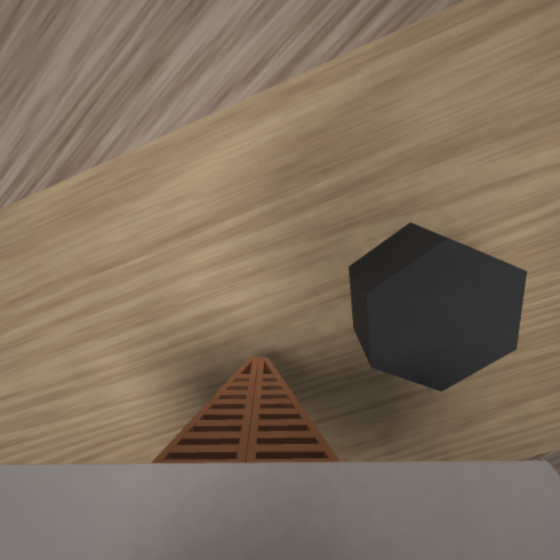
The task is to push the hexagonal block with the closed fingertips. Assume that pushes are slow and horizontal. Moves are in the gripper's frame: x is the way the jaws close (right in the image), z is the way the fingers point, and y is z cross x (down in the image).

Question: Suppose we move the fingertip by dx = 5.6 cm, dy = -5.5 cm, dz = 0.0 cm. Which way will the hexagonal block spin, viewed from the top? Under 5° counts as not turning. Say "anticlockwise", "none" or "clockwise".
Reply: clockwise

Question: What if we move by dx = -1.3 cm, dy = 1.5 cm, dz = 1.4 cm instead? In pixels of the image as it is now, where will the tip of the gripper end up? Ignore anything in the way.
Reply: (236, 378)

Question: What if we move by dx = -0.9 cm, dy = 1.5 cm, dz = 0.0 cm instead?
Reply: (239, 397)

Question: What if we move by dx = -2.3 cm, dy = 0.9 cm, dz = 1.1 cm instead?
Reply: (212, 370)
